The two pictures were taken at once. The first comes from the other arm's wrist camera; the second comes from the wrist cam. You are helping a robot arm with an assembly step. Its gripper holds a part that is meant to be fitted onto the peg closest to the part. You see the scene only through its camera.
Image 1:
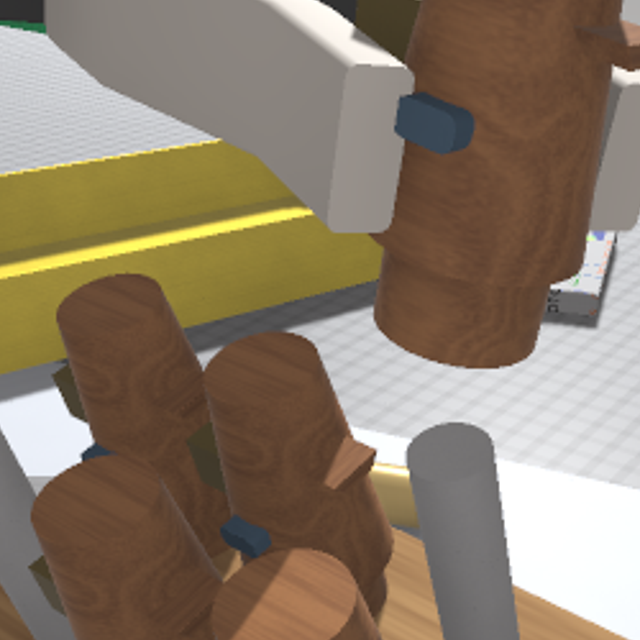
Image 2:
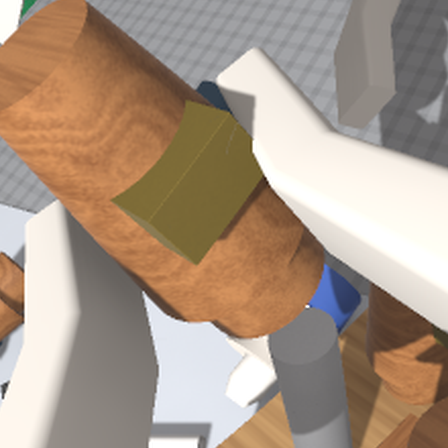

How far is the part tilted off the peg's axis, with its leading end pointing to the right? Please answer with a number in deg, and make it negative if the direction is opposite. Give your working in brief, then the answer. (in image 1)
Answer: Leading end at (454, 328)
30 mm back along its center line: (493, 142)
If it were straight, that would be at (427, 153)
The difference has a component of 68.0 px to the right
At about 7.0 px/mm, that's 68.0 / 7.0 = 9.7 mm
Its rear end leans asin(9.7 / 30) = 19° that way, so its leading end points to the left
=> -19
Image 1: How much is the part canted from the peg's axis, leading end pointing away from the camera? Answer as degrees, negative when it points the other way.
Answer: -8
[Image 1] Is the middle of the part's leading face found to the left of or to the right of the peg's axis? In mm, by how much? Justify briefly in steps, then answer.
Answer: Leading end at (454, 328), peg at (449, 451)
Gap along the axis ≈ 23.4 mm
Pushed straight on, it lands at (471, 438)
Its miss has a component of 24.2 px to the right
Scale that way ≈ 5.75 px/mm
Offset = 24.2 / 5.75 = 4.2 mm
=> 4.2 mm right
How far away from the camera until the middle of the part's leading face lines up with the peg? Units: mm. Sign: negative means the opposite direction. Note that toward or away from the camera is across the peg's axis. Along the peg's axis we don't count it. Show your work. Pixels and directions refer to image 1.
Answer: Image 1: leading end at (454, 328), peg at (449, 451)
Image 2: leading end at (264, 277), peg at (301, 335)
Let g be the gap along the axis, d the offset away from image 1's camera, and s the offset to the right in image 1
s ≈ 4.2 mm
In image 1 it looks 19.2 mm out along the axis: 0.75 g + 0.66 d - 0.01 s = 19.2
In image 2 it looks 12.8 mm out along the axis: 0.6 g - 0.78 d + 0.16 s = 12.8
Solving: g = 23.5 mm, d = 2.5 mm
=> -2.5
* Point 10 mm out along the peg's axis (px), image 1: (441, 406)
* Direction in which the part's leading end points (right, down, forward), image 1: [-0.19, 0.79, 0.58]
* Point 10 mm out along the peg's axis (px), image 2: (295, 307)
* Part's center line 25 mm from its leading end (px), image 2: (193, 209)
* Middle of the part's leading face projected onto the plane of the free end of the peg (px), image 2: (282, 346)
